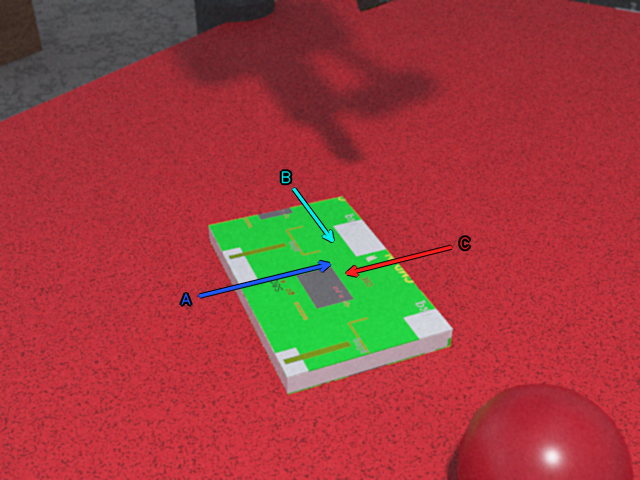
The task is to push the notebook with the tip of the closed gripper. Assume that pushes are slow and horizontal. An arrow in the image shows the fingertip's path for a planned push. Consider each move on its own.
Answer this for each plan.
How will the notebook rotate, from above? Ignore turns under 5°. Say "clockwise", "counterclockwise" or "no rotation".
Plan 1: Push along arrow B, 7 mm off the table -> clockwise
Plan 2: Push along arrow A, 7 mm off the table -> clockwise
